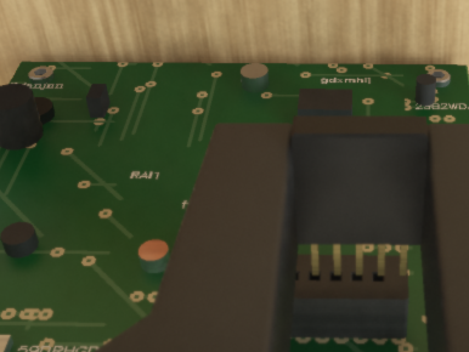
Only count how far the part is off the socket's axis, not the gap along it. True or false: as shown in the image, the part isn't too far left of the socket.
True
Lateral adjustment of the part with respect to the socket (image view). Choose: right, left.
Left
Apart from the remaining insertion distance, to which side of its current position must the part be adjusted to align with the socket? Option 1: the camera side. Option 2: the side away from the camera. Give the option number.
2
